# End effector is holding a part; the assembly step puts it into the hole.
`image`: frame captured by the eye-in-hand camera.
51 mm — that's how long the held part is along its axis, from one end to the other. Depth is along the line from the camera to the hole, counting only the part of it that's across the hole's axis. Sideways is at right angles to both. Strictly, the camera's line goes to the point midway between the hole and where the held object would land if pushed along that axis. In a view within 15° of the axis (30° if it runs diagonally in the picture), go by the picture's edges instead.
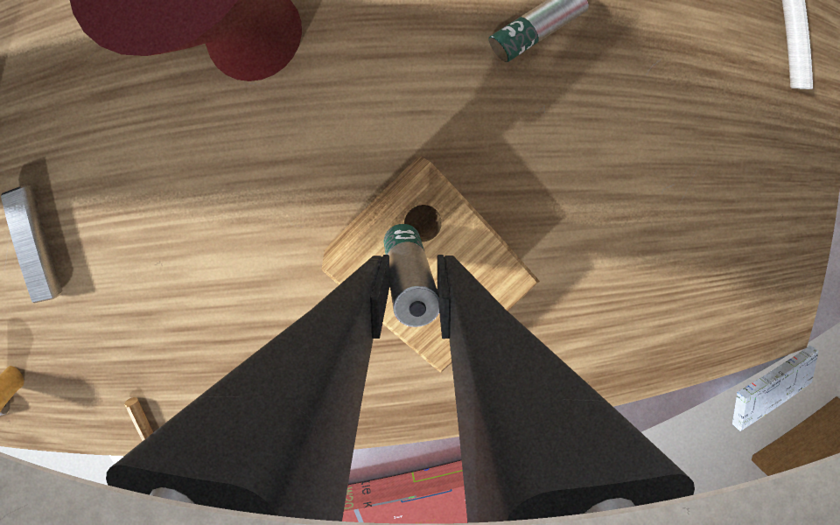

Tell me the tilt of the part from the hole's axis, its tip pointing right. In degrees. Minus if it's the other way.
+5
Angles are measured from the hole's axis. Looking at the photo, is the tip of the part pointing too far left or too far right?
It's pointing too far right.
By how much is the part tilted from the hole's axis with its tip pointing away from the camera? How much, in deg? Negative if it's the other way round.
-6
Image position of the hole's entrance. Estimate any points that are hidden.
(422, 223)
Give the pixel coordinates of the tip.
(401, 240)
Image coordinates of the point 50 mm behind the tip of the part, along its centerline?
(417, 307)
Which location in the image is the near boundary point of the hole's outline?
(413, 207)
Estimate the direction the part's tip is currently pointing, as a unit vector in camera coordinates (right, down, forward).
[-0.13, -0.44, 0.89]
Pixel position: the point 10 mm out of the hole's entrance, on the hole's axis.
(427, 229)
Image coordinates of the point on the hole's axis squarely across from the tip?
(424, 225)
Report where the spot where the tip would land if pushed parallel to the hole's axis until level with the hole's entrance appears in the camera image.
(401, 238)
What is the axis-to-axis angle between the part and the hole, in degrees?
8°
